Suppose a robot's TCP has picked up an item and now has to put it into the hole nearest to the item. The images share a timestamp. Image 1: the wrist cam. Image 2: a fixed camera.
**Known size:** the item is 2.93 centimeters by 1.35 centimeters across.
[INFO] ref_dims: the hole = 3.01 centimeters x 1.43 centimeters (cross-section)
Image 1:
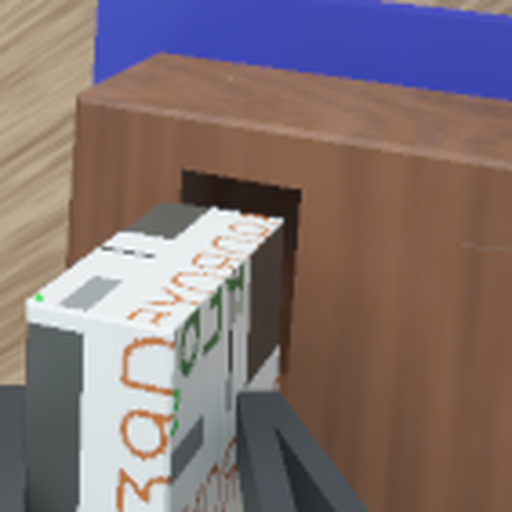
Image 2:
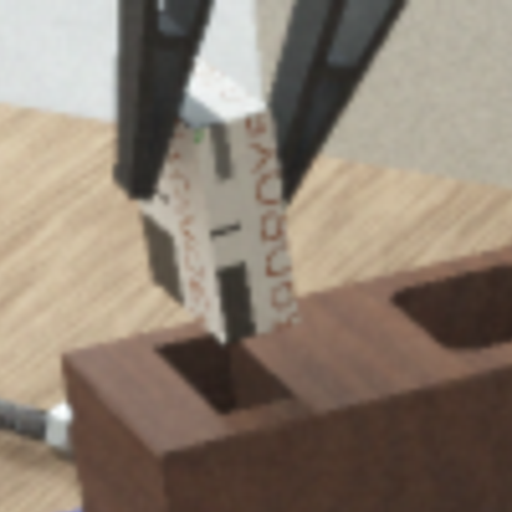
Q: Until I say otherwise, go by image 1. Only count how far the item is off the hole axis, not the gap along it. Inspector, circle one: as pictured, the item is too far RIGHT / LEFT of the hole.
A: Right

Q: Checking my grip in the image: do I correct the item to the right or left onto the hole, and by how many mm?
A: Left, 2 mm

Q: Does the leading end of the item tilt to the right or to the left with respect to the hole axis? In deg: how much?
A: Right, 2°

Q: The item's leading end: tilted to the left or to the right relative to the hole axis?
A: Right

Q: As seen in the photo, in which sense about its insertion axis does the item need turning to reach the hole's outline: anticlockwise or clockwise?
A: clockwise
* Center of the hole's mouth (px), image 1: [231, 304]
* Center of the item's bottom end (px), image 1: [218, 342]
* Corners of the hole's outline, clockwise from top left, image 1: [182, 169], [301, 189], [282, 443], [164, 414]
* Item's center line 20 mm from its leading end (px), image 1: [155, 413]
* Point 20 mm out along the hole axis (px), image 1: [182, 367]
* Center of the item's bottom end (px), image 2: [224, 303]
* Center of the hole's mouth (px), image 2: [223, 371]
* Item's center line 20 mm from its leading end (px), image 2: [207, 185]
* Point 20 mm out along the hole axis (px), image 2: [210, 256]
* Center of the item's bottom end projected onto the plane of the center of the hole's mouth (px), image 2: [232, 369]
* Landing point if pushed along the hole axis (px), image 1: [244, 307]
